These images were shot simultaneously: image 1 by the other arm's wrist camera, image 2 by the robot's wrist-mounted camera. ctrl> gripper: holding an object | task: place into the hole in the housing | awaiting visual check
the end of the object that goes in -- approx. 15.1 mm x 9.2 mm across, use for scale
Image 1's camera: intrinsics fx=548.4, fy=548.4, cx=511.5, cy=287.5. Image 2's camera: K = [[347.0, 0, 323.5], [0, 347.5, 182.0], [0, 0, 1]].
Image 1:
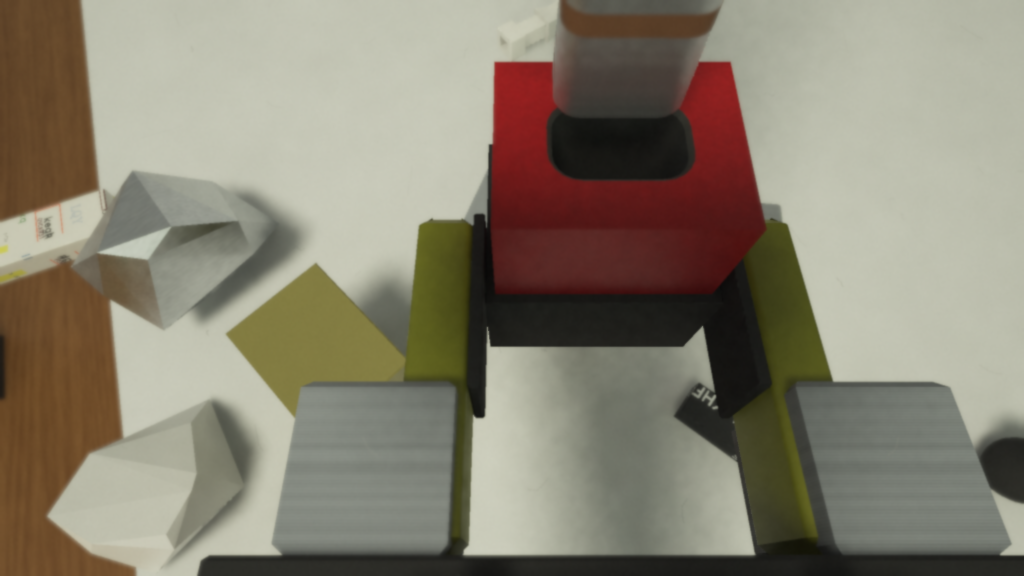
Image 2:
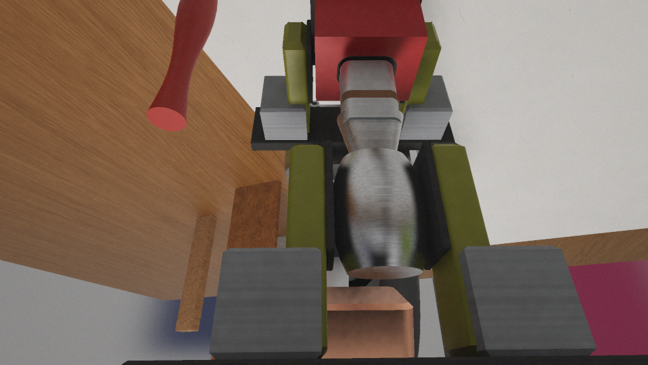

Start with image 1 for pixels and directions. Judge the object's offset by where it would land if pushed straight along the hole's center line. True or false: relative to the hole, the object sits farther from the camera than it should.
True

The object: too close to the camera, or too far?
Too far

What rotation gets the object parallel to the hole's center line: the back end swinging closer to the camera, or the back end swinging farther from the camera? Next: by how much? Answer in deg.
0°

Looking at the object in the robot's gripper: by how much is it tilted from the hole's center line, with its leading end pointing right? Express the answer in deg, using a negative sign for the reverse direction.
0

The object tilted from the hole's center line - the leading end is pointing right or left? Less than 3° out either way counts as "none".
none
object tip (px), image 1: (615, 88)
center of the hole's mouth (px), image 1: (620, 139)
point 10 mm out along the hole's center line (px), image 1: (637, 78)
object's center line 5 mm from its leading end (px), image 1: (623, 55)
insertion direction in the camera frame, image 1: [0.00, 0.40, 0.92]
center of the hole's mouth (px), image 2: (366, 72)
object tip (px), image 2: (365, 72)
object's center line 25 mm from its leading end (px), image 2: (372, 142)
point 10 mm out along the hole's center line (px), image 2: (368, 96)
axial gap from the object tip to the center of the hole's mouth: 4.3 mm
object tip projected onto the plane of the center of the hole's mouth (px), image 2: (364, 61)
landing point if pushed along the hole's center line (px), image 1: (609, 113)

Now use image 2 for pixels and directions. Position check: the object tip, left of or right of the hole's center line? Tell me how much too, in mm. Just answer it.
0.3 mm left
